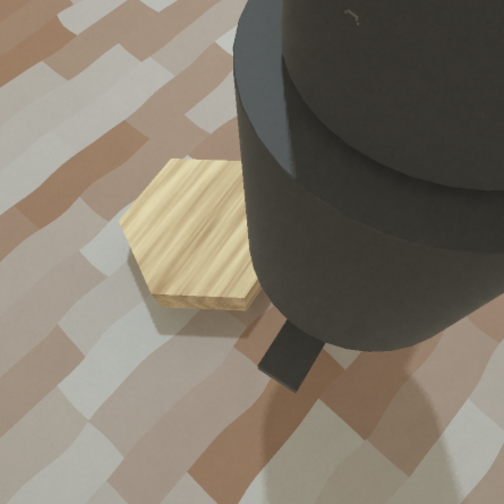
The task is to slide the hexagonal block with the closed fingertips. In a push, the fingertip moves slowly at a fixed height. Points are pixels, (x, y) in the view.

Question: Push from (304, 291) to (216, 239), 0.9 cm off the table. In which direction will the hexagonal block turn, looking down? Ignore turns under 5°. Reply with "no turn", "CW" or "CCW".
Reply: no turn
